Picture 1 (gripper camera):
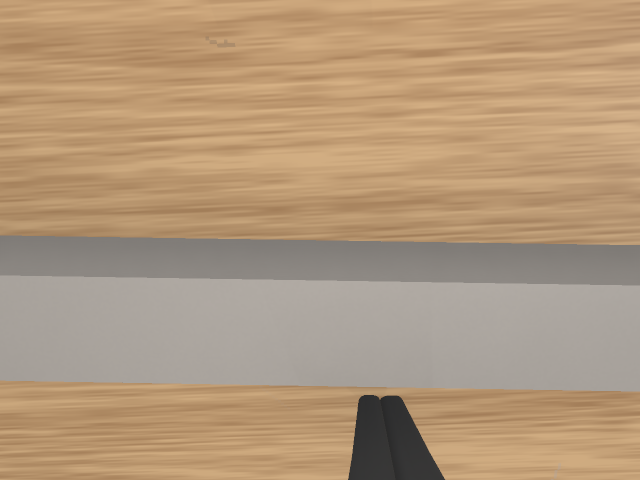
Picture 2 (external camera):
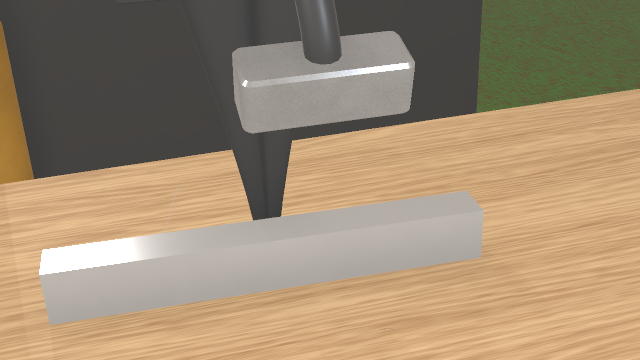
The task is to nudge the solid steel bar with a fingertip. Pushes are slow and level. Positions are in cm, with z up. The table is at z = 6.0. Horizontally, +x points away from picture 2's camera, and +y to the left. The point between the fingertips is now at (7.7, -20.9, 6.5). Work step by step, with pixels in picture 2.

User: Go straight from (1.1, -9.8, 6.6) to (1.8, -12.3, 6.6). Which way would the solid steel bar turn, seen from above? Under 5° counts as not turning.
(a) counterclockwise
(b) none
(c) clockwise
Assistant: Center of mass: (270, 253)
Path: (4, 313) to (64, 303)
The line of the push goes through the center of mass.
That leaves almost no lever to turn it.
Answer: b
